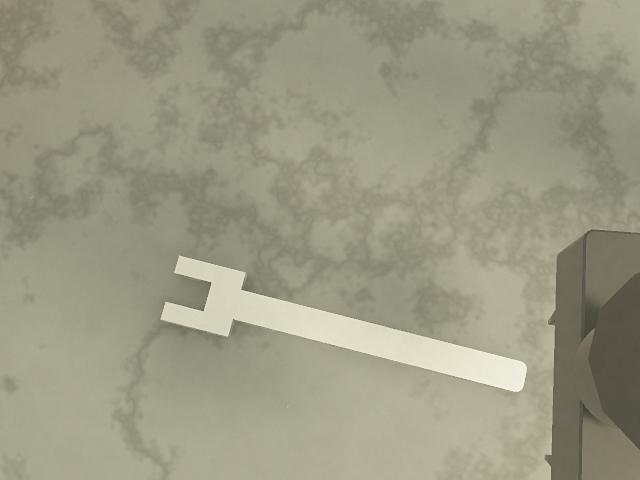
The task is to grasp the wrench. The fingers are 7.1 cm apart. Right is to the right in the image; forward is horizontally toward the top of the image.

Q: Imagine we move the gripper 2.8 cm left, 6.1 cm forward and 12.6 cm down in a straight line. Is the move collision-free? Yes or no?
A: Yes
